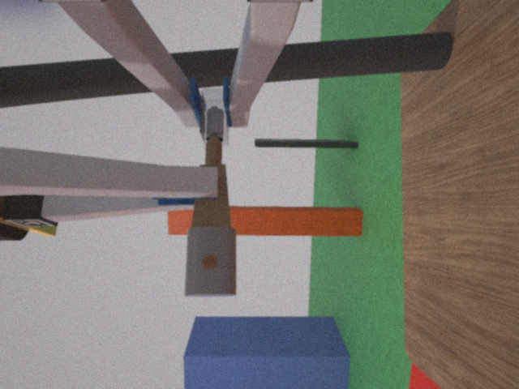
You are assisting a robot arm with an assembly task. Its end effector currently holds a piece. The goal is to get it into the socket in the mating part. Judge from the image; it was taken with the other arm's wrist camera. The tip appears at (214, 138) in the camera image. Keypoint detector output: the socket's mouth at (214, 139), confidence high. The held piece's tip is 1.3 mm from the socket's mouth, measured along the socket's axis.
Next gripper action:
Tilt the piece's back end 4 degrees further from the camera, pivoting on its tip. Twist it 3 degrees anticlockwise, as seen from its back end. Move the piece 4.4 mm further from the camera. Then push it straight in.
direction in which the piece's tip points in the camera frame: [-0.02, -0.94, 0.35]
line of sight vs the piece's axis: 61 degrees
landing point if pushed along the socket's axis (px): (214, 135)
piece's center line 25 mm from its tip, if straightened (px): (212, 190)
